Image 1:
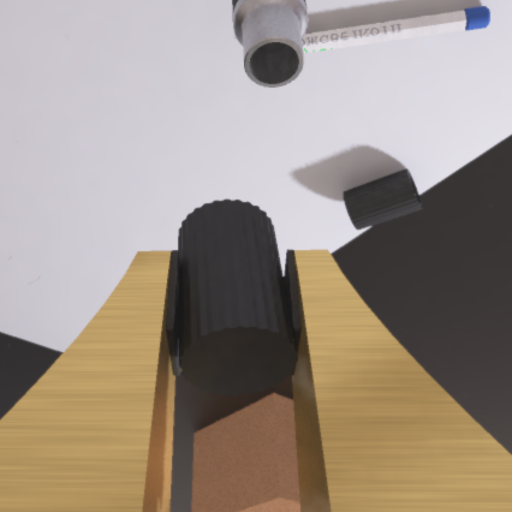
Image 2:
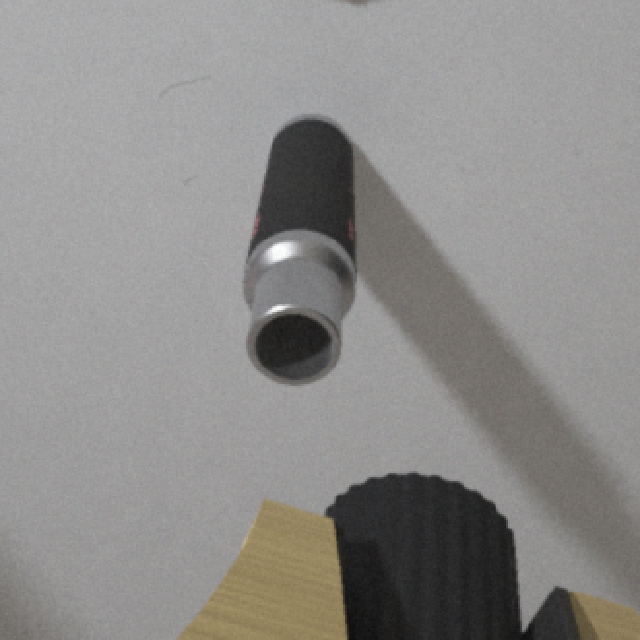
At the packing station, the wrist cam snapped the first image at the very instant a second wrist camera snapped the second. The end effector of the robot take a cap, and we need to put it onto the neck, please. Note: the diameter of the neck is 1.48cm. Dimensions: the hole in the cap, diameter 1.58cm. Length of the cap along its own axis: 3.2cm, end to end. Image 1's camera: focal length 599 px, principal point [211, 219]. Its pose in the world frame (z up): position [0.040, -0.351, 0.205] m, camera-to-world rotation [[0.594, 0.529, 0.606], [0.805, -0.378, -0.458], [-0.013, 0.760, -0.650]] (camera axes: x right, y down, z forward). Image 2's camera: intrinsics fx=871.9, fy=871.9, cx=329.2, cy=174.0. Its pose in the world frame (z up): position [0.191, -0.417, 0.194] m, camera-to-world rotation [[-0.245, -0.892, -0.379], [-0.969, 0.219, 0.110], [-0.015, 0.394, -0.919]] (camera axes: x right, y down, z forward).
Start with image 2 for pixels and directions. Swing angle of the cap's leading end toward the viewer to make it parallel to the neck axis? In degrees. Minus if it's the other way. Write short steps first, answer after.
If it were straight, the cap would be seen about 46° from end-on
It's seen about 51° from end-on
Its back end leans 51 - 46 = 5° away from the viewer, so its leading end points toward the viewer
Answer: -5
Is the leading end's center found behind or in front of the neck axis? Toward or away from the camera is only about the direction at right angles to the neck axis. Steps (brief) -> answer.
Image 2: leading end at [415, 542], neck at [294, 347]
Image 1: leading end at [226, 235], neck at [274, 63]
Let g be the gap along the axis, d the offset away from image 2's camera, and s the offset to the right in image 2
s ≈ 15.2 mm
In image 2 it looks 18.8 mm out along the axis: 0.57 g + 0.82 d - 0.08 s = 18.8
In image 1 it looks 33.6 mm out along the axis: 0.58 g - 0.79 d + 0.19 s = 33.6
Solving: g = 44.3 mm, d = -6.4 mm
Answer: in front
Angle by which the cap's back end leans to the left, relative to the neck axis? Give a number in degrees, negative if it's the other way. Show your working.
Leading end at [415, 542]
10 mm back along its center line: [412, 631]
If it were straight, that would be at [424, 625]
The difference has a component of 11.2 px to the left
At about 10.63 px/mm, that's 11.2 / 10.63 = 1.1 mm
Its back end leans asin(1.1 / 10) = 6° that way, so its leading end points to the right
Answer: 6
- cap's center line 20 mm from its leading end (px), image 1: [233, 310]
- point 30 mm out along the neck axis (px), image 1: [282, 147]
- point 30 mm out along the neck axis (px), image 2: [281, 488]
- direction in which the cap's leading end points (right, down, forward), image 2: [0.12, -0.47, 0.87]
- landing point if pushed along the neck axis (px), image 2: [393, 312]
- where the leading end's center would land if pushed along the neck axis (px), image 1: [225, 101]
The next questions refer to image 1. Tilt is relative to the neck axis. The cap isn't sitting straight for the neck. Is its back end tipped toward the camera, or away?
Toward
